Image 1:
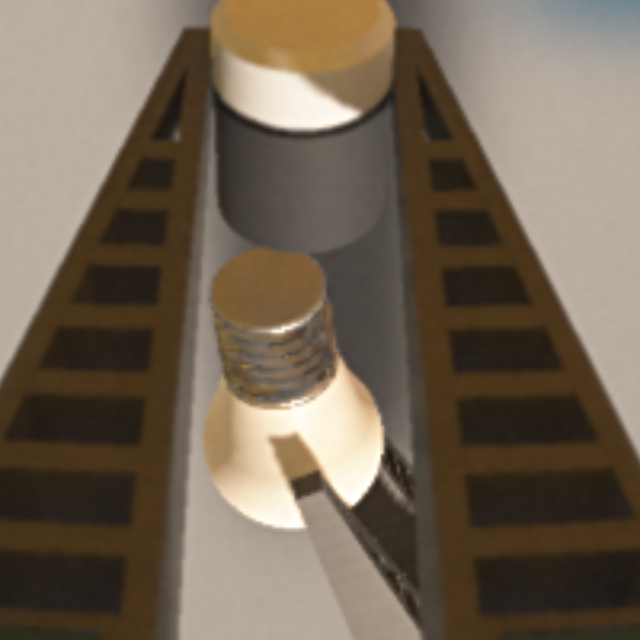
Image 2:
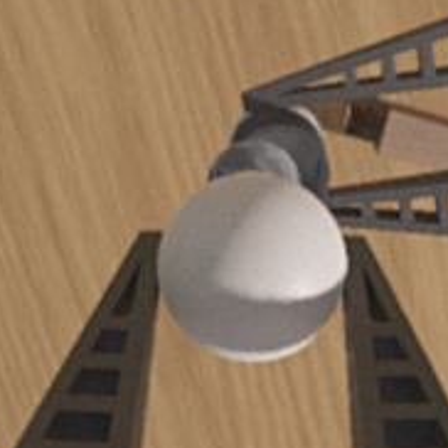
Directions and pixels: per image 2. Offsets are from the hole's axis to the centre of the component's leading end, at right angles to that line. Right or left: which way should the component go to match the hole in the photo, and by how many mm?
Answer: Right, 5.0 mm

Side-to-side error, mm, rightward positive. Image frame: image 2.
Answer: -5.0 mm

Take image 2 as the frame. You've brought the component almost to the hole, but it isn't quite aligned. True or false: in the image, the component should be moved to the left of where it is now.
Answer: False

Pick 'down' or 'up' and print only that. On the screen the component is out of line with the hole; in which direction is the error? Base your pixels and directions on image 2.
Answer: up

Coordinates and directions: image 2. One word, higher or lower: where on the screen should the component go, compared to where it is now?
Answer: lower

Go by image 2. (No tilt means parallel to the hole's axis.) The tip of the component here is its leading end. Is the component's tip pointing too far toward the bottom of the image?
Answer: No

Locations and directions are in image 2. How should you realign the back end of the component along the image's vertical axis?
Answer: Tilt it up
